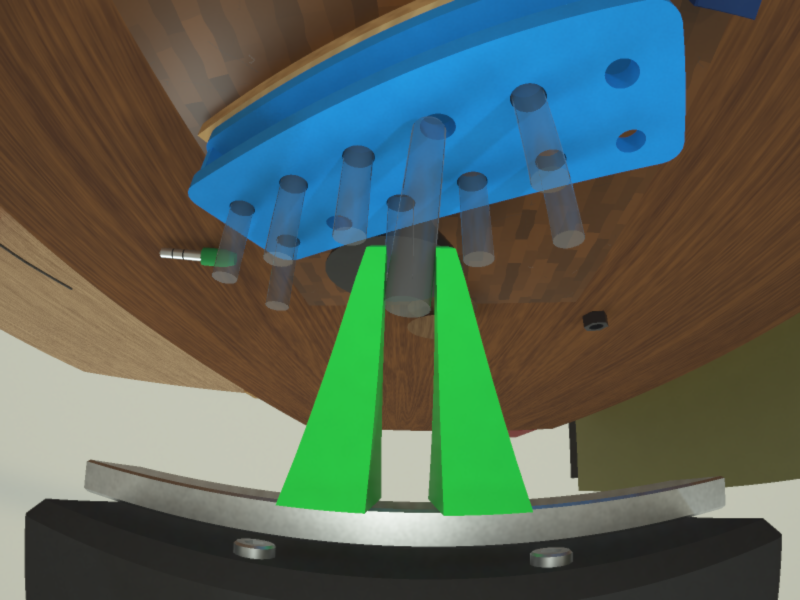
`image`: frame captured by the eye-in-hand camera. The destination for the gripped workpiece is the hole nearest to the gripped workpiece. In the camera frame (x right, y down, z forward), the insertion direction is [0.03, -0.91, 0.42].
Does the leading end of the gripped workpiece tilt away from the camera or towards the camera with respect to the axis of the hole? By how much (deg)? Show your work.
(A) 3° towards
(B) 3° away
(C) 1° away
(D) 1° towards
Leading end at x=429, y=128
50 mm back along its center line: x=407, y=300
If it were straight, that would be at x=432, y=308
The difference has a component of 6.3 px towards the camera
At about 2.13 px/mm, that's 6.3 / 2.13 = 3.0 mm
Its tail end leans asin(3.0 / 50) = 3° that way, so its leading end points away from the camera
=> B
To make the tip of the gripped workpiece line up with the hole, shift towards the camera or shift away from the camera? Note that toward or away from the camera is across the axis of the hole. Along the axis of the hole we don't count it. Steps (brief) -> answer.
Leading end at x=429, y=128, hole at x=437, y=127
Gap along the axis ≈ 4.3 mm
Pushed straight in, it lands at x=429, y=117
Its miss has a component of 9.6 px towards the camera
Scale that way ≈ 2.74 px/mm
Offset = 9.6 / 2.74 = 3.5 mm
=> Away
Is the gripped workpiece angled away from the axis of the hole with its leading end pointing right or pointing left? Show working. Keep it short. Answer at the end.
Leading end at x=429, y=128
50 mm back along its center line: x=407, y=300
If it were straight, that would be at x=432, y=308
The difference has a component of 23.9 px left
At about 5.29 px/mm, that's 23.9 / 5.29 = 4.5 mm
Its tail end leans asin(4.5 / 50) = 5° that way, so its leading end points right
=> Right
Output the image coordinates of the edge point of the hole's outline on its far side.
x=438, y=139
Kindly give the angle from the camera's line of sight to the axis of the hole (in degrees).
42
